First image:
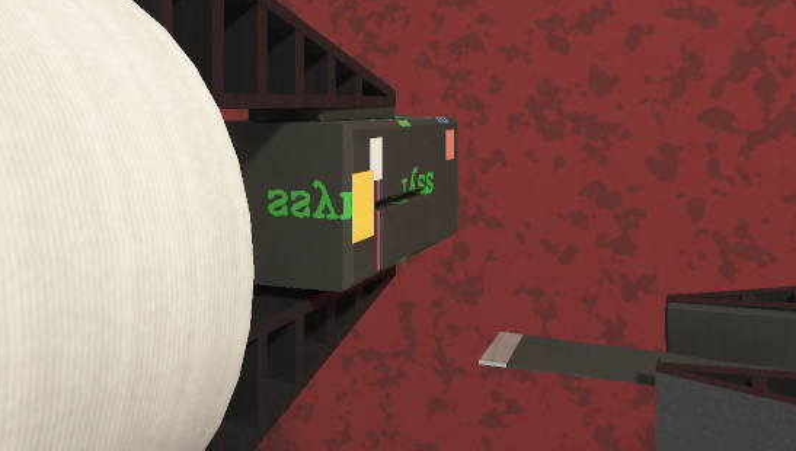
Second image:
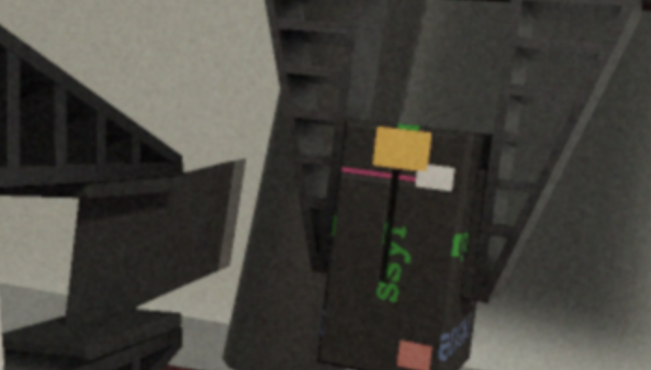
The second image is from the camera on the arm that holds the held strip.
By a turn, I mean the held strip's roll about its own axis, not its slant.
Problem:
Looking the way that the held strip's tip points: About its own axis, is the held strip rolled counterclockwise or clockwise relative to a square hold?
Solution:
Clockwise

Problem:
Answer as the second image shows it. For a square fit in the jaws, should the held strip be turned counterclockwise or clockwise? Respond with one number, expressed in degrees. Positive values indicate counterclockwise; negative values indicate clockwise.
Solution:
13

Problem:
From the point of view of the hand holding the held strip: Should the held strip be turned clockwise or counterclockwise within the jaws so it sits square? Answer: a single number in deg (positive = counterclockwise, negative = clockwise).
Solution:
13

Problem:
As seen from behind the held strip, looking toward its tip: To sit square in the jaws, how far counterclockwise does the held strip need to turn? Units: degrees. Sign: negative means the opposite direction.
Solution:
13
